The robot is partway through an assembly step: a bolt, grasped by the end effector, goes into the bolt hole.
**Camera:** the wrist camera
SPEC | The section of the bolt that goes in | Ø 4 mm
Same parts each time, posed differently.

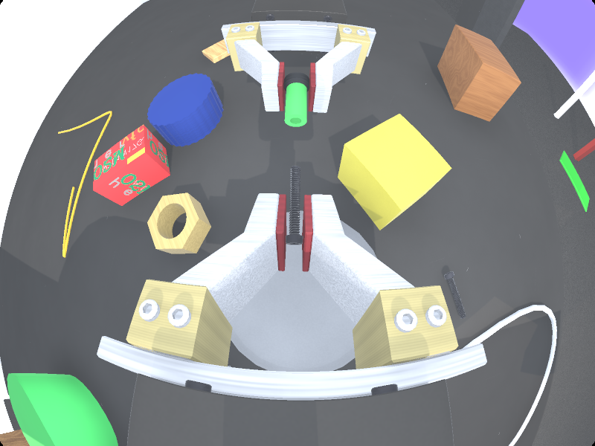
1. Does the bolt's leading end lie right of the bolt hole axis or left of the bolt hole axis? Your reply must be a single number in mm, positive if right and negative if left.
0.4
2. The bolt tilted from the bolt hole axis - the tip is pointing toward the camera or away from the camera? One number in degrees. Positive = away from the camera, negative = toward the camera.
4
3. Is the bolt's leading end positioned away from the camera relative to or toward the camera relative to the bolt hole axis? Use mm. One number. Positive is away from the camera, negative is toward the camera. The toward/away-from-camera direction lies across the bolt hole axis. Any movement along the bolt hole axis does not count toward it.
-4.1
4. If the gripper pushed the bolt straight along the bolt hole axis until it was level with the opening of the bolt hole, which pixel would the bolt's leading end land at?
[296, 115]

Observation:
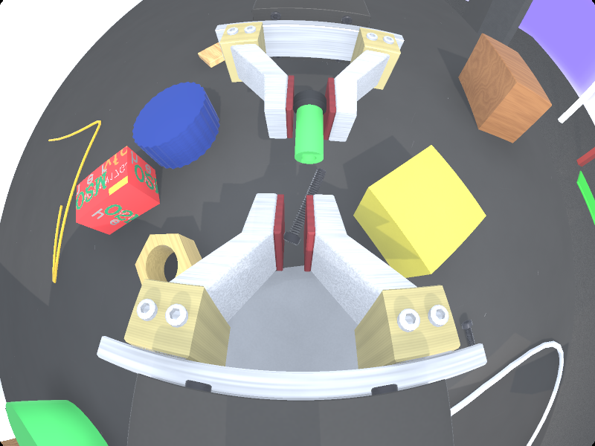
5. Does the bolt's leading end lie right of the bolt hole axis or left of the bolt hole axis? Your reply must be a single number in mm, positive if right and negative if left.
4.6
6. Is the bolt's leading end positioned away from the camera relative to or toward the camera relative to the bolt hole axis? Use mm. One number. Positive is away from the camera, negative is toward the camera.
9.3
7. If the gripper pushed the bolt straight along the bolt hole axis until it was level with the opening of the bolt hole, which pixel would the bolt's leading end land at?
[321, 168]
